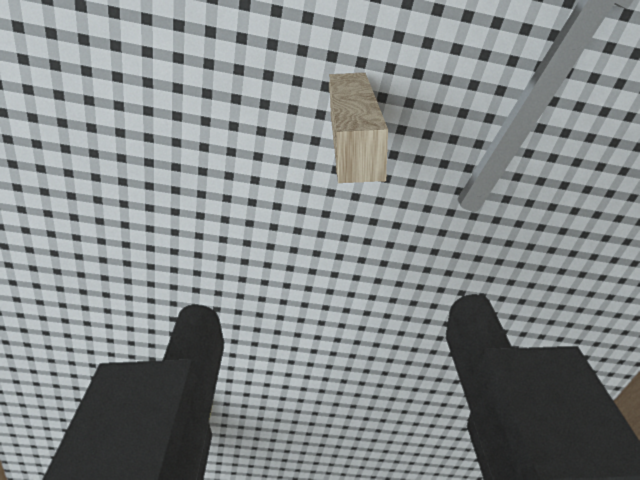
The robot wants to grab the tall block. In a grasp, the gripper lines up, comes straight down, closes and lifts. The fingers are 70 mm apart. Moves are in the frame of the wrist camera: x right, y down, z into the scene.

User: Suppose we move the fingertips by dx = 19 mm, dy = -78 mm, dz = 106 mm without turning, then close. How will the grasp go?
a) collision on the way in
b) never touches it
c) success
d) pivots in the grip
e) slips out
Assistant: c
